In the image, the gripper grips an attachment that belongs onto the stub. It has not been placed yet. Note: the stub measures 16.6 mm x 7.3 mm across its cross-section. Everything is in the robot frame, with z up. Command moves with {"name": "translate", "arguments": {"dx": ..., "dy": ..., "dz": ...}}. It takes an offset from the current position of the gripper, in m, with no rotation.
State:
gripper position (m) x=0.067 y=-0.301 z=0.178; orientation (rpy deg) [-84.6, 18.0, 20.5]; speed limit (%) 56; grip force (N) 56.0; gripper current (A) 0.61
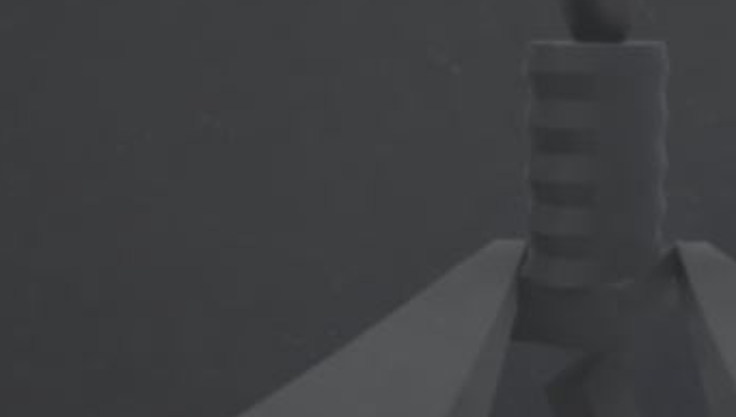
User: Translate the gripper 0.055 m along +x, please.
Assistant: {"name": "translate", "arguments": {"dx": 0.055, "dy": 0.000, "dz": 0.000}}
